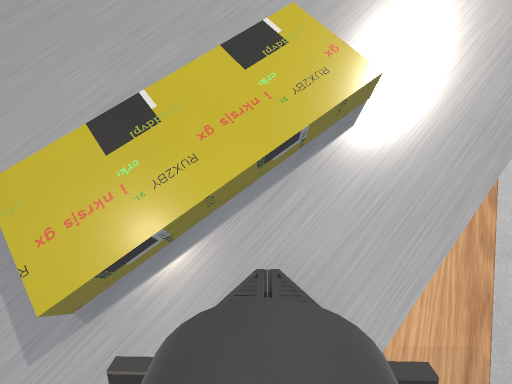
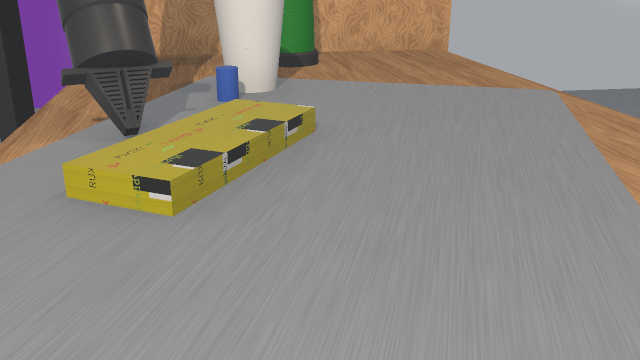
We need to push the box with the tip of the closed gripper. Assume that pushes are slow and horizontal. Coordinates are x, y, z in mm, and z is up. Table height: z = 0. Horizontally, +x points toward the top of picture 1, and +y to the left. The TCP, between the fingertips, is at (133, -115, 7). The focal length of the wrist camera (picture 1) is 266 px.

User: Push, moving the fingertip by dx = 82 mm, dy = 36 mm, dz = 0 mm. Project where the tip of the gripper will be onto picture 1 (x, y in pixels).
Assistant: (206, 143)

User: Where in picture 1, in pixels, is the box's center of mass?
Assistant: (198, 135)

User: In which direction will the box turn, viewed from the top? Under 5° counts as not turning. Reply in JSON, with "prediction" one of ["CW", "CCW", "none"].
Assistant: {"prediction": "none"}
